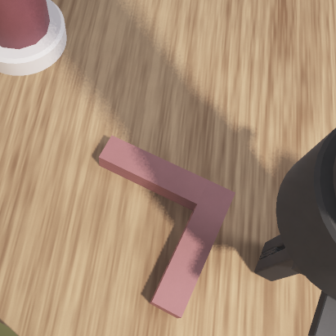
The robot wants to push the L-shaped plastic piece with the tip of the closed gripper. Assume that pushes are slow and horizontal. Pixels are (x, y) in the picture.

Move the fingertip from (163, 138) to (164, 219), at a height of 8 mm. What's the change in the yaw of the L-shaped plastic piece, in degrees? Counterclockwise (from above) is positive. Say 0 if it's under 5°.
15
